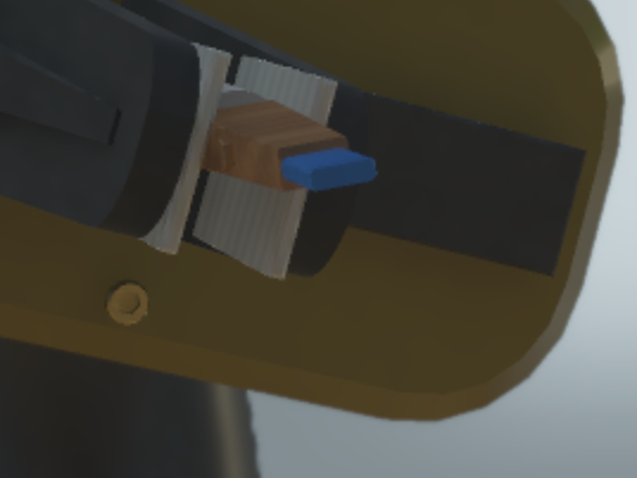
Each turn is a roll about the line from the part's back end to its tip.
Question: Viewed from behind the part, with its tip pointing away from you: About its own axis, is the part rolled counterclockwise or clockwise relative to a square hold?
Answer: Clockwise

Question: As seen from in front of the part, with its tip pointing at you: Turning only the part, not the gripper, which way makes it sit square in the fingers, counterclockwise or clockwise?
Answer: Clockwise
